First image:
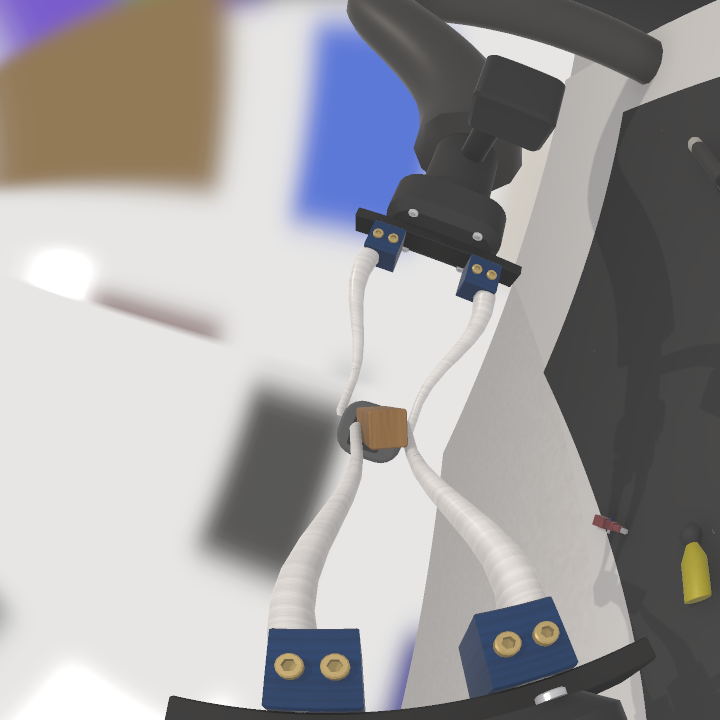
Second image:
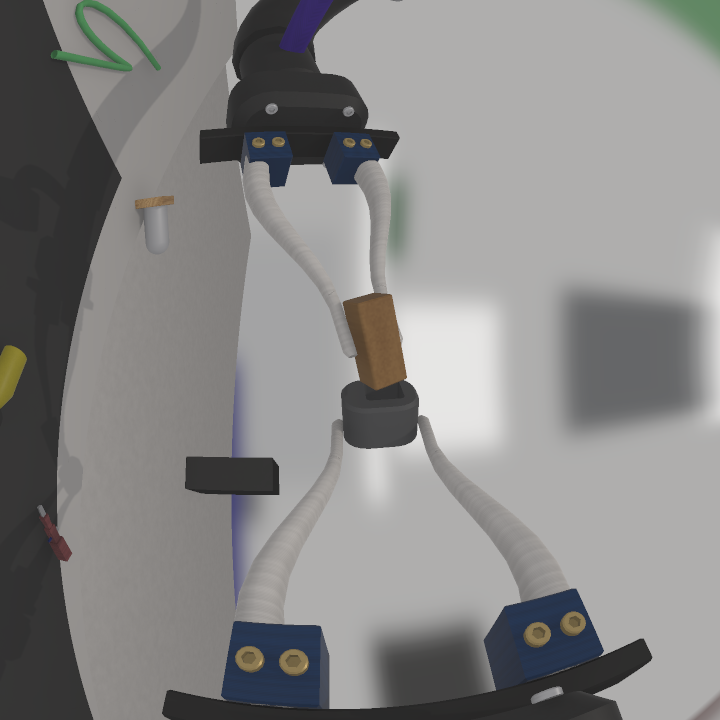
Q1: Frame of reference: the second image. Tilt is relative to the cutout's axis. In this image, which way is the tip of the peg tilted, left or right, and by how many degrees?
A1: Right, 11 degrees

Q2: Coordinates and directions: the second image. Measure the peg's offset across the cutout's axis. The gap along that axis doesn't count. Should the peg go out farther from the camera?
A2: Yes

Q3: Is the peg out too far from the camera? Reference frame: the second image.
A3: No

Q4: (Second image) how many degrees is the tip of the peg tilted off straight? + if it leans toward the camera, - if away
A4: +5°

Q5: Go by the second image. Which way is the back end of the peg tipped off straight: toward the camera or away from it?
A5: The back end is tipped away from the camera.

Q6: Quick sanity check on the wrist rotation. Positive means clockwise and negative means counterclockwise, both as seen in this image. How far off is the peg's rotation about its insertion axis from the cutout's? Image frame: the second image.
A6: -22°

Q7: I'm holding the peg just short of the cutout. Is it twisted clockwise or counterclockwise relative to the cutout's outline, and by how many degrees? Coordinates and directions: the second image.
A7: Counterclockwise, 22 degrees.
